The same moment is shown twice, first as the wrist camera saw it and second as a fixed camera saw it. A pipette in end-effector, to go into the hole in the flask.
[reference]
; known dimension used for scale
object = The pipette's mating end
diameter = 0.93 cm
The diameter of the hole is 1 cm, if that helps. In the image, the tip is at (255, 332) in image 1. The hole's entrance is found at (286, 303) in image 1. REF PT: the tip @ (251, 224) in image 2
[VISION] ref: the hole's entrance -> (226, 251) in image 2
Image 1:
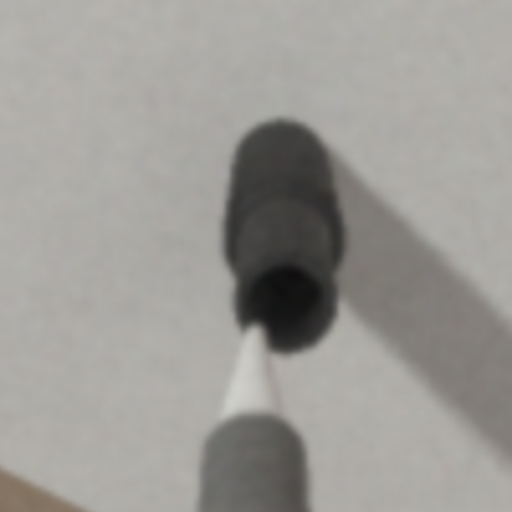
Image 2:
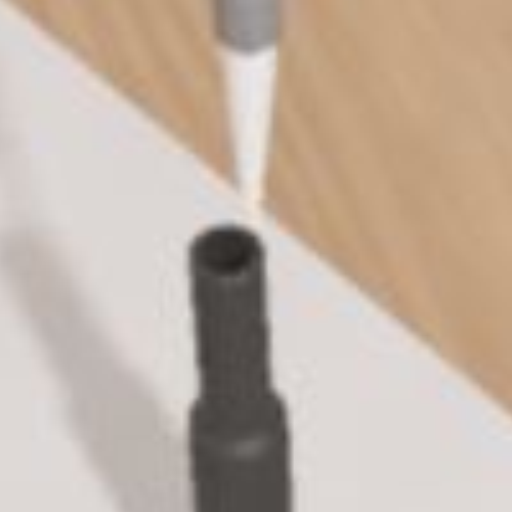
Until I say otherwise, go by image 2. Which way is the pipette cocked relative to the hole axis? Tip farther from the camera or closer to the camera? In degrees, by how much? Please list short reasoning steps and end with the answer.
Tip at (251, 224)
30 mm back along its center line: (249, 85)
If it were straight, that would be at (243, 97)
The difference has a component of 12.8 px farther from the camera
At about 4.4 px/mm, that's 12.8 / 4.4 = 2.9 mm
Its tail end leans asin(2.9 / 30) = 6° that way, so its tip points closer to the camera
Answer: 6 degrees closer

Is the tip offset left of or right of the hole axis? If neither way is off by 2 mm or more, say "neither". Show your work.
Tip at (251, 224), hole at (226, 251)
Gap along the axis ≈ 5.2 mm
Pushed straight in, it lands at (252, 245)
Its miss has a component of 27.0 px right
Scale that way ≈ 5.93 px/mm
Offset = 27.0 / 5.93 = 4.6 mm
Answer: Right

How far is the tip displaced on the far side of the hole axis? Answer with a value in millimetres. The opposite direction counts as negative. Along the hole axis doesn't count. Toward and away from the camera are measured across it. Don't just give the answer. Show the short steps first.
Image 2: tip at (251, 224), hole at (226, 251)
Image 1: tip at (255, 332), hole at (286, 303)
Let g be the gap along the axis, d the offset away from image 2's camera, and s the offset to the right in image 2
s ≈ 4.5 mm
In image 2 it looks 4.1 mm out along the axis: 0.67 g + 0.74 d - 0.01 s = 4.1
In image 1 it looks 3.4 mm out along the axis: 0.21 g + 0.91 d + 0.35 s = 3.4
Solving: g = 5.3 mm, d = 0.8 mm
Answer: 0.8
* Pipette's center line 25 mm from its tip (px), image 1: (254, 406)
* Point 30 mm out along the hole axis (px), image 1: (288, 361)
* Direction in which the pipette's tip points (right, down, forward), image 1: [0.00, -0.49, 0.87]
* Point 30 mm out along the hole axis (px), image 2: (217, 126)
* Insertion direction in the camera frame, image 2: [0.03, 0.79, 0.62]
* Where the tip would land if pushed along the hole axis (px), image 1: (255, 323)
